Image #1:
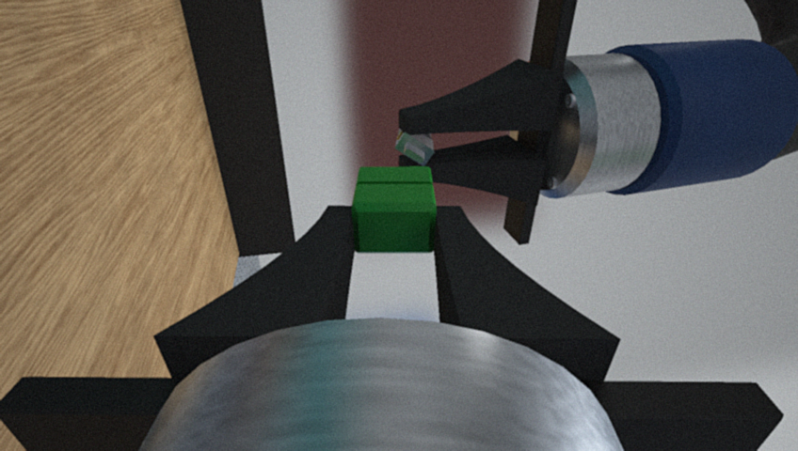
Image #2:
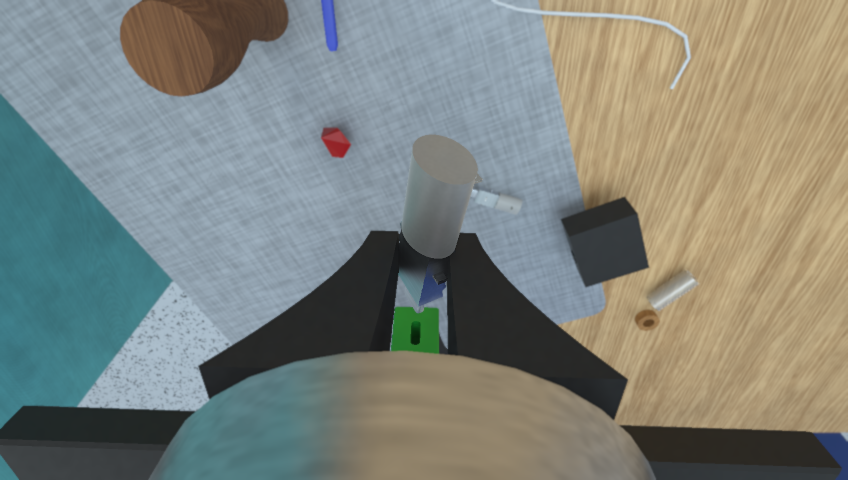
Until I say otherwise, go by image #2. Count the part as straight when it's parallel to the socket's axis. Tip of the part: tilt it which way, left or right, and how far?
7° to the right

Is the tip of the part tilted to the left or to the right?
The tip is tilted to the left.

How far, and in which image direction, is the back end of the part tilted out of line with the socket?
7° to the right

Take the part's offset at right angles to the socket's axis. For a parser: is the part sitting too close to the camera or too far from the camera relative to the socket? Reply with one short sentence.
It is too close to the camera.

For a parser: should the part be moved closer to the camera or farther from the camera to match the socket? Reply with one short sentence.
It should be moved farther from the camera.

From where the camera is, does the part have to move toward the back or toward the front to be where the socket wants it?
back

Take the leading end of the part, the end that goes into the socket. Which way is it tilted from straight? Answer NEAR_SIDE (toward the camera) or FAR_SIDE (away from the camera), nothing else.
FAR_SIDE

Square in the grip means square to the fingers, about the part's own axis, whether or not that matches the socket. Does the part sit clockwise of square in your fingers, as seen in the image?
No

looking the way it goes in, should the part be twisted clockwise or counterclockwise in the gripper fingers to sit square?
clockwise

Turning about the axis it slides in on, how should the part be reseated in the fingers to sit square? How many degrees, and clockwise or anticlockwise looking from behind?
31 degrees clockwise

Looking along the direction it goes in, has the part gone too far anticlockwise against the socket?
Yes

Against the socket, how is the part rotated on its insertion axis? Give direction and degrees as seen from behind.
Anticlockwise 32°

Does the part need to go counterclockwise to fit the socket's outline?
No
